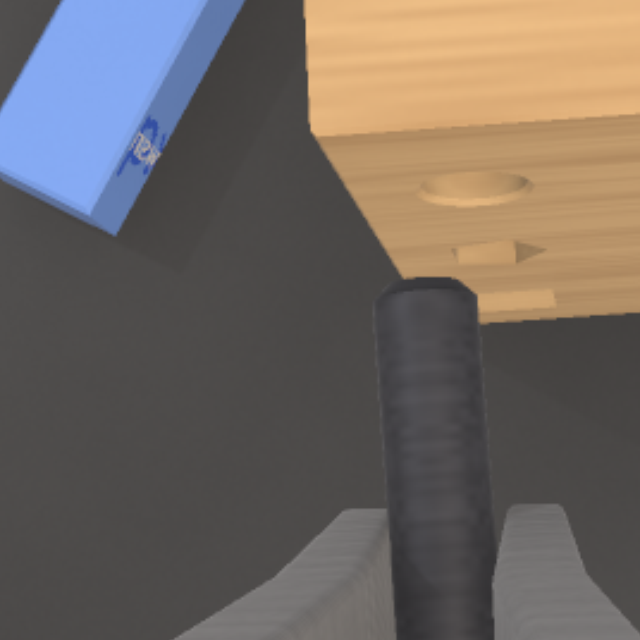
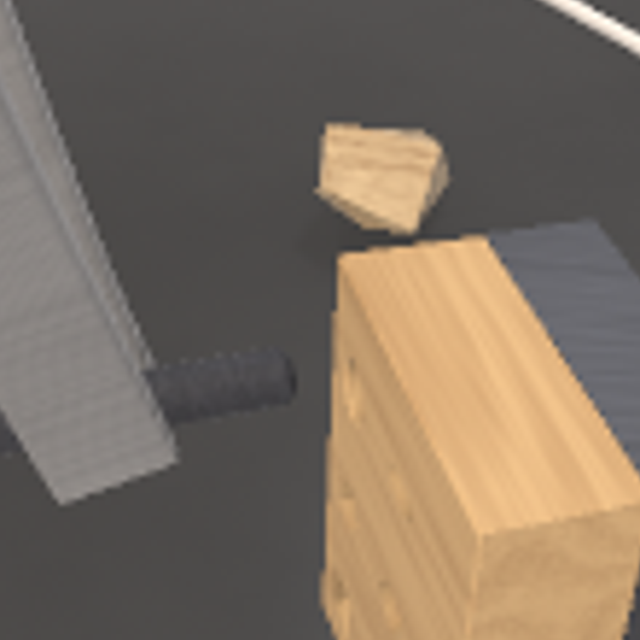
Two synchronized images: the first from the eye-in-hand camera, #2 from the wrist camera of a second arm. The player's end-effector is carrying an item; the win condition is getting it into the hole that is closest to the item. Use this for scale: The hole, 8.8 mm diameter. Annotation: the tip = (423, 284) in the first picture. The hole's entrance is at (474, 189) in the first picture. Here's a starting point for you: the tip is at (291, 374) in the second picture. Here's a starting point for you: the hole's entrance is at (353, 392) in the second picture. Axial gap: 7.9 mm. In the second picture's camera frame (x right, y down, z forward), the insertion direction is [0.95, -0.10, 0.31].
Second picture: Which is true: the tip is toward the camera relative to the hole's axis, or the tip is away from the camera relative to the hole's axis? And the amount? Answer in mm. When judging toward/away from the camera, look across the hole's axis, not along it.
away, 3 mm
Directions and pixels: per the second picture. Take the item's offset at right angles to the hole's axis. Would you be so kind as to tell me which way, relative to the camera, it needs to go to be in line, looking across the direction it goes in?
Toward the camera
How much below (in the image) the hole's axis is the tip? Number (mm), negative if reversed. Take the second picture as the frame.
-4
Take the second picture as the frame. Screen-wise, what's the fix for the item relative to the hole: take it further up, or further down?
Take it further down on the screen.
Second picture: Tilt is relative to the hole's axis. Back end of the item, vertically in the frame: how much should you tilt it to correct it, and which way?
2°, up
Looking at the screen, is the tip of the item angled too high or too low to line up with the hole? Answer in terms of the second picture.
Too high
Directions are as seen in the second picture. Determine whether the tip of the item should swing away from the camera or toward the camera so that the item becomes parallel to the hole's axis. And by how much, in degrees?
away, 1°
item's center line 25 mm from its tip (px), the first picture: (446, 591)
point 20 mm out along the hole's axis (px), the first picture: (488, 428)
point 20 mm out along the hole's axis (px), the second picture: (215, 412)
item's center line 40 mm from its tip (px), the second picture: (12, 421)
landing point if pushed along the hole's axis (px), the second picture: (344, 366)
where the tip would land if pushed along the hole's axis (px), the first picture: (418, 189)
